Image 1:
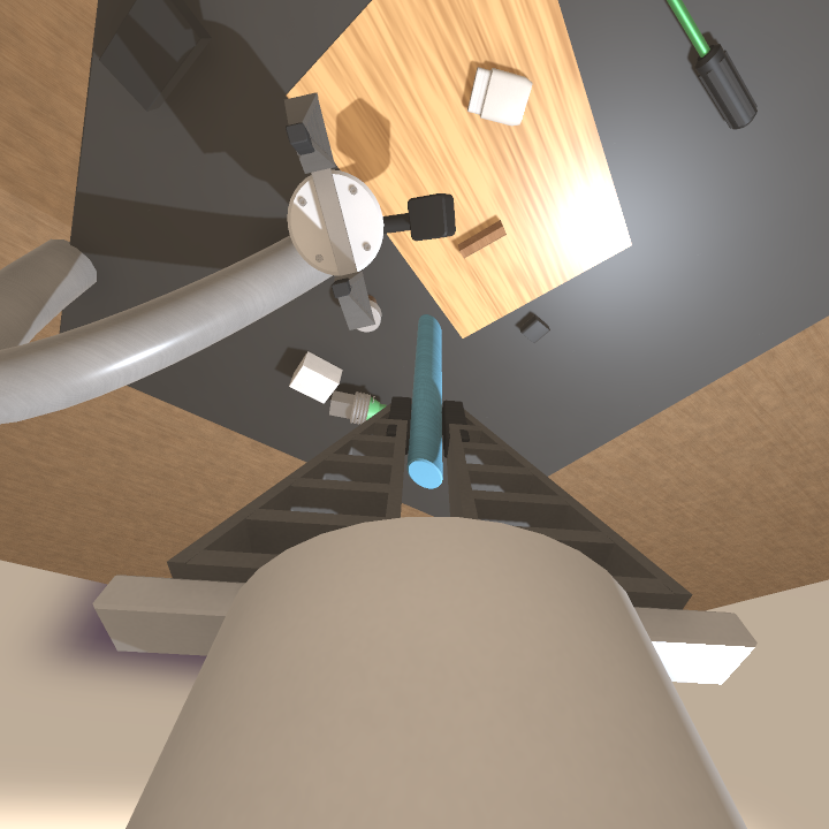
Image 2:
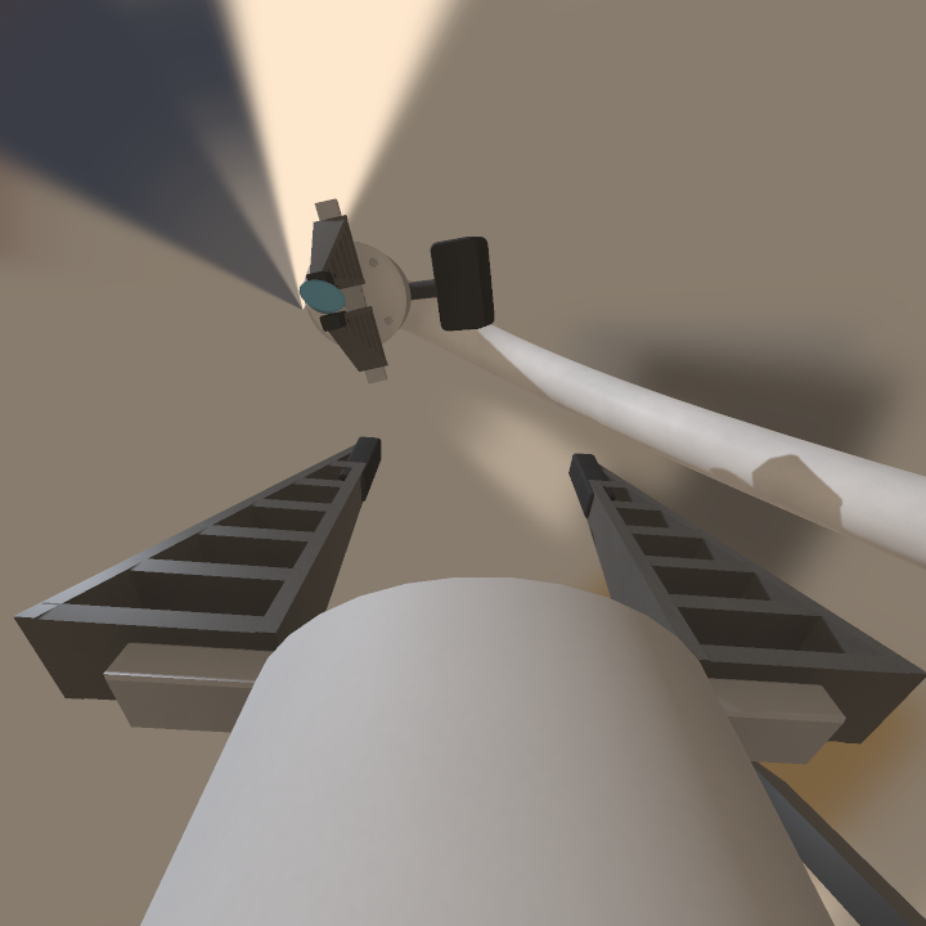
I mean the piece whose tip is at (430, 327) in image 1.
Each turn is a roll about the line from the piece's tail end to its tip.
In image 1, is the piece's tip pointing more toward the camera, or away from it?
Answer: Away
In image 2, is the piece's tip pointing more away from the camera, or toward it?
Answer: Toward
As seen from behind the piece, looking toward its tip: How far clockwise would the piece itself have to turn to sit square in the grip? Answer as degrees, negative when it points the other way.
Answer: 29
